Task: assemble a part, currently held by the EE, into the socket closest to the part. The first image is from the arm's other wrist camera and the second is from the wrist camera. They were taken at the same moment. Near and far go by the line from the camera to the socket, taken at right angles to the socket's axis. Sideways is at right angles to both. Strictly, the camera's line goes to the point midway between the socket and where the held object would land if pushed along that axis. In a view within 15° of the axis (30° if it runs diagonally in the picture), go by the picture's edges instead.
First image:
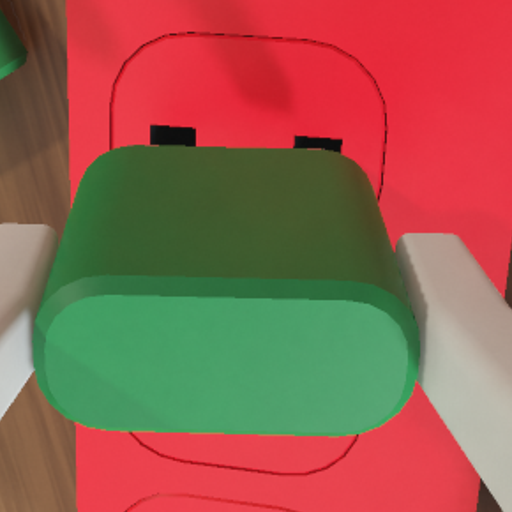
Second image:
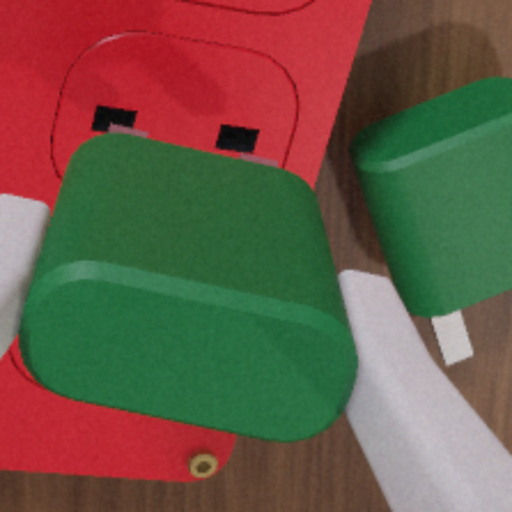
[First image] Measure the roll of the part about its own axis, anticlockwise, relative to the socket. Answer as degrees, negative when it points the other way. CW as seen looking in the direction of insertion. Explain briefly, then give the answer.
Across its tip, its midline runs from (127, 156) to (323, 160)
Matched to the socket, that would run from (127, 156) to (323, 160)
So it's rolled about 0°
Final answer: 0

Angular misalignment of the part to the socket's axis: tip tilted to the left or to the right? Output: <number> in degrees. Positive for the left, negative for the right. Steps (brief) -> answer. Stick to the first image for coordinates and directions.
Tip at (225, 158)
50 mm back along its center line: (225, 326)
If it were straight, that would be at (139, 298)
The difference has a component of 88.5 px to the right
At about 9.63 px/mm, that's 88.5 / 9.63 = 9.2 mm
Its tail end leans asin(9.2 / 50) = 11° that way, so its tip points to the left
Final answer: +11

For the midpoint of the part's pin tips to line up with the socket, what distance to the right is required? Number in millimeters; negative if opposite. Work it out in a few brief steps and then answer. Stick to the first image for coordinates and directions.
Tip at (225, 158), socket at (244, 147)
Gap along the axis ≈ 7.1 mm
Pushed straight in, it lands at (233, 144)
Its miss has a component of 9.9 px to the left
Scale that way ≈ 6.66 px/mm
Offset = 9.9 / 6.66 = 1.5 mm
Final answer: +1.5
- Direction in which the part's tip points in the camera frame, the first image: [0.02, -0.41, 0.91]
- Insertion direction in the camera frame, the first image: [0.20, -0.35, 0.91]
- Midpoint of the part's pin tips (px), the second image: (191, 152)
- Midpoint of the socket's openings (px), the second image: (176, 130)
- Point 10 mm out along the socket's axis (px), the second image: (185, 158)
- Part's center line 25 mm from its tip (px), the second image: (190, 222)
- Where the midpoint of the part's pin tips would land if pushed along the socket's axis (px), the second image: (184, 132)

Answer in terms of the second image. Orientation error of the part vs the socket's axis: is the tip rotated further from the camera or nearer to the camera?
Further

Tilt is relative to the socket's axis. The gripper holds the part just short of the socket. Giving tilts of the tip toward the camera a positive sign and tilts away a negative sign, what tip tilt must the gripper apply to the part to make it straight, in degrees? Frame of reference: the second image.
+8°

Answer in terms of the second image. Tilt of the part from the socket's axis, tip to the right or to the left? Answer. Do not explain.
Right

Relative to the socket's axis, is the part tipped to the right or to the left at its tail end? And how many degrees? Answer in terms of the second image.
7° left
